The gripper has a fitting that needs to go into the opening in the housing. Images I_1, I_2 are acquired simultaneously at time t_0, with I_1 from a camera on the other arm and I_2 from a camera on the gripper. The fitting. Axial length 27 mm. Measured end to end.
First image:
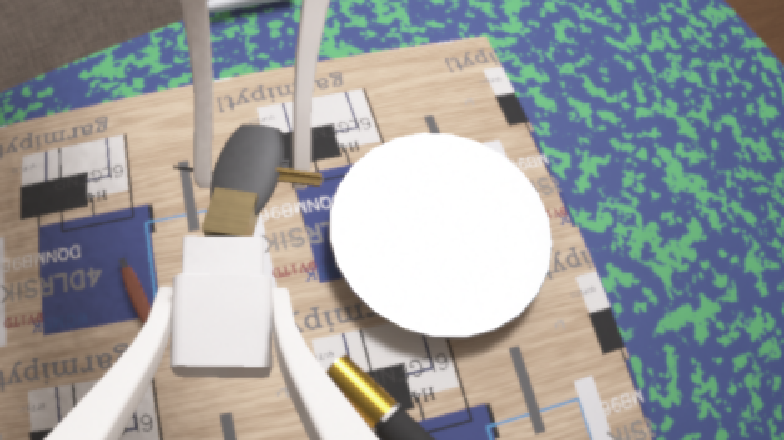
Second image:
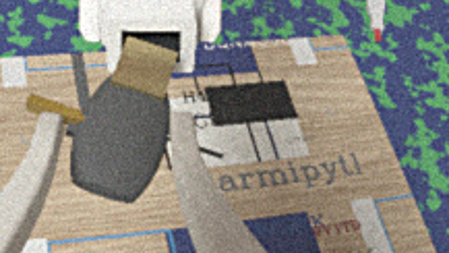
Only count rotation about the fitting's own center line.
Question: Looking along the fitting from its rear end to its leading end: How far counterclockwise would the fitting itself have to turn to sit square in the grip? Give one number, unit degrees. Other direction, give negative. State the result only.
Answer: +10
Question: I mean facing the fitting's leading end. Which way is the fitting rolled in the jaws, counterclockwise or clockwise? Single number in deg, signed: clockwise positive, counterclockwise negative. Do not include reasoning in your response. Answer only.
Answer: -10
